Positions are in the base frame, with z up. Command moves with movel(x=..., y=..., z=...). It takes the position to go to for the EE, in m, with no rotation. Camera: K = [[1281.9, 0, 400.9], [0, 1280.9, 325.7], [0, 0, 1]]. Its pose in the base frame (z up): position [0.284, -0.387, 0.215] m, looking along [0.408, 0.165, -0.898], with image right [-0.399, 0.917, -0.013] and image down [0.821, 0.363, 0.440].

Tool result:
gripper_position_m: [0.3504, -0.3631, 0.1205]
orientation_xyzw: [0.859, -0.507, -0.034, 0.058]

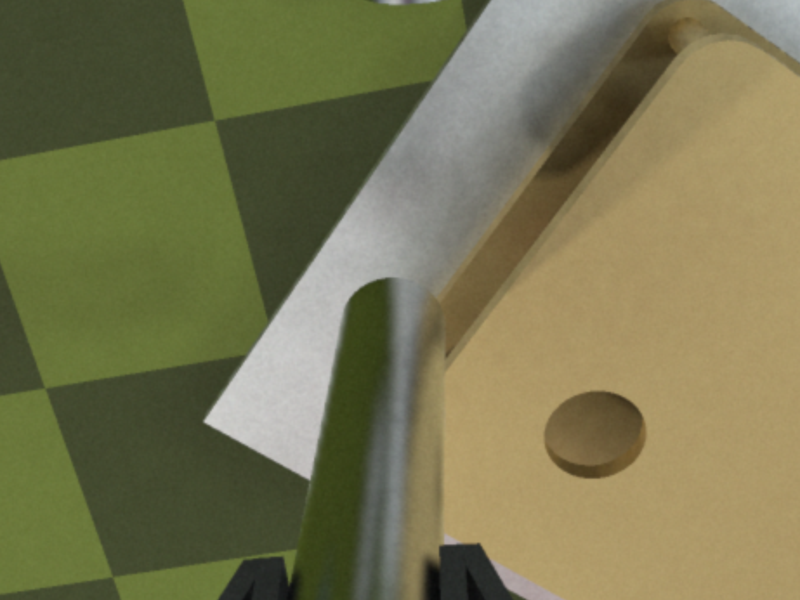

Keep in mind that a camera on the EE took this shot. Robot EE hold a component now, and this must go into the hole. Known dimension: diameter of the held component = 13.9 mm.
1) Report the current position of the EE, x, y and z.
[0.3504, -0.3631, 0.1205]
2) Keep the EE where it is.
movel(x=0.3504, y=-0.3631, z=0.1205)
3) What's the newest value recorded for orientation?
[0.859, -0.507, -0.034, 0.058]
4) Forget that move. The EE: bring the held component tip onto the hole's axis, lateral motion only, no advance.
movel(x=0.3548, y=-0.3307, z=0.1205)
